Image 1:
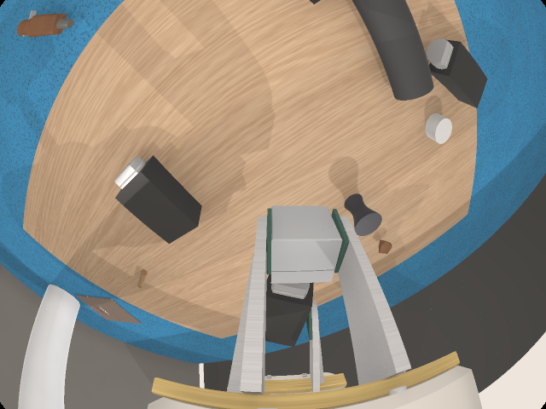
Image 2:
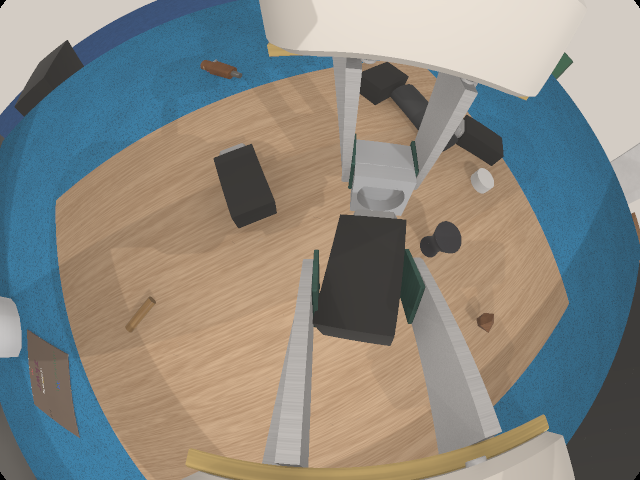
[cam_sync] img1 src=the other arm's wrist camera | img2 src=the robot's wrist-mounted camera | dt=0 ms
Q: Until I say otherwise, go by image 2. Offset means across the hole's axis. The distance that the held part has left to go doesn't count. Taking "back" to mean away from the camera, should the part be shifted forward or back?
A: back
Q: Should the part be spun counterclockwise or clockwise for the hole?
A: Clockwise
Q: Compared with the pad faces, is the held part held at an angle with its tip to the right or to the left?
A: right
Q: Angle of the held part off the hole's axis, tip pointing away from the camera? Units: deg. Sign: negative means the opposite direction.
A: 6
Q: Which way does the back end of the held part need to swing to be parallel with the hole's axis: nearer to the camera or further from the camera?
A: further
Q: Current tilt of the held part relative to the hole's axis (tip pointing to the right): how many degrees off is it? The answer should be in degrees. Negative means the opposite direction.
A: 6
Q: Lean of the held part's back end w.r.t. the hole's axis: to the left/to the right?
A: left
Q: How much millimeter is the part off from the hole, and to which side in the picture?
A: 3 mm to the left
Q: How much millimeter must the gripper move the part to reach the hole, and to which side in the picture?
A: 3 mm to the right
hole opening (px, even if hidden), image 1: (298, 262)
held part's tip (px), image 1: (291, 280)
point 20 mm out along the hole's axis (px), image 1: (296, 283)
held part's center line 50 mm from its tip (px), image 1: (279, 324)
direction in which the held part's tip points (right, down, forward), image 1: [0.14, -0.91, -0.39]
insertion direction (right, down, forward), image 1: [0.01, -0.88, -0.47]
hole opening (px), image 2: (380, 197)
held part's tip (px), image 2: (375, 218)
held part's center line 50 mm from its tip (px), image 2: (359, 309)
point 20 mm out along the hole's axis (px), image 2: (381, 228)
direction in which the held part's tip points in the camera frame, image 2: [0.24, -0.83, 0.50]
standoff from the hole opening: 15 mm
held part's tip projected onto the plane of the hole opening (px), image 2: (375, 195)
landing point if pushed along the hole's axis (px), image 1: (293, 263)
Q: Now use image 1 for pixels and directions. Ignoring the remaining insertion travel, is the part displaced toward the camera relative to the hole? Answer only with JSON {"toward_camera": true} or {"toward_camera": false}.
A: {"toward_camera": true}
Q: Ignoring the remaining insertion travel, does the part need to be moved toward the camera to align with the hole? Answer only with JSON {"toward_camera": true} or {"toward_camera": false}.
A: {"toward_camera": false}
